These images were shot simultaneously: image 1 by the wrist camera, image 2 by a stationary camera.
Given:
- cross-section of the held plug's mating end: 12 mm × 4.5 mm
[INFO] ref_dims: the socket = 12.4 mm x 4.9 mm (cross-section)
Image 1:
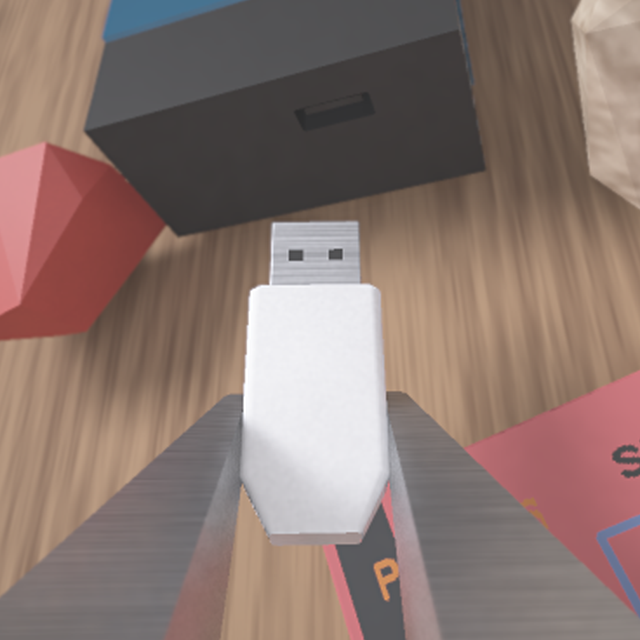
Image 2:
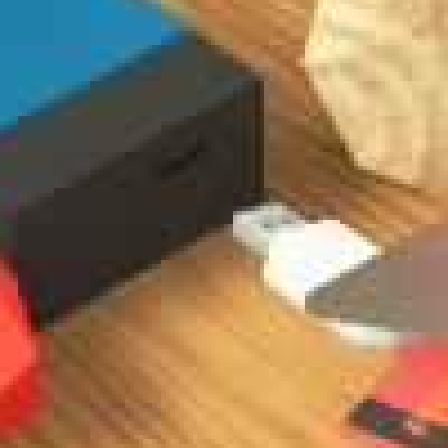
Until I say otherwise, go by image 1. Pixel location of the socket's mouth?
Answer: [334, 112]

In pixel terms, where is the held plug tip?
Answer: [316, 230]

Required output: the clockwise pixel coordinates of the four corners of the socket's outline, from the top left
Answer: [293, 110], [368, 91], [376, 114], [303, 132]

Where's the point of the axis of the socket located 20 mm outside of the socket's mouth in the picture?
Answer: [336, 210]

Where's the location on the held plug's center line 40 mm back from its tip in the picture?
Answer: [315, 521]

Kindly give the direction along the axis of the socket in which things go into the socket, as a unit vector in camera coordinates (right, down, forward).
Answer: [-0.02, -0.86, 0.51]

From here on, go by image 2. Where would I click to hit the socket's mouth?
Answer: [181, 160]

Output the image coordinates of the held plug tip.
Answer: [255, 218]

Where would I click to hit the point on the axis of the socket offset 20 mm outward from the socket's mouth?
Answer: [250, 208]

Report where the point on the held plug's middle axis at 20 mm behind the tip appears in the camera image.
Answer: [328, 269]

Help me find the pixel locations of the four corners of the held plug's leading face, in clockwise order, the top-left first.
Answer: [234, 213], [280, 202], [275, 223], [229, 234]

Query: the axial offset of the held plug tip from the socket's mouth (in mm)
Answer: 24.3 mm

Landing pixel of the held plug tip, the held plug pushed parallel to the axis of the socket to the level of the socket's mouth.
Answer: [171, 159]

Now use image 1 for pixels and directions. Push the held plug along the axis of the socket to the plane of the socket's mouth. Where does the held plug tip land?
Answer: [316, 108]

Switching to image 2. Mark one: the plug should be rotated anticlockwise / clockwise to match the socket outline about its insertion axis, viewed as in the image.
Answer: anticlockwise

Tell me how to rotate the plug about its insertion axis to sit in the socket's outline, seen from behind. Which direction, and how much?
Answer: Counterclockwise, 18 degrees

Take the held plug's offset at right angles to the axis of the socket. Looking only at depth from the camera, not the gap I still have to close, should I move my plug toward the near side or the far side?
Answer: Toward the far side.

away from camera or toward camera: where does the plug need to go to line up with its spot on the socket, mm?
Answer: away from camera, 2.9 mm

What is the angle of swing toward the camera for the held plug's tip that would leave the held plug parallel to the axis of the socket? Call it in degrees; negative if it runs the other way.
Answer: 0
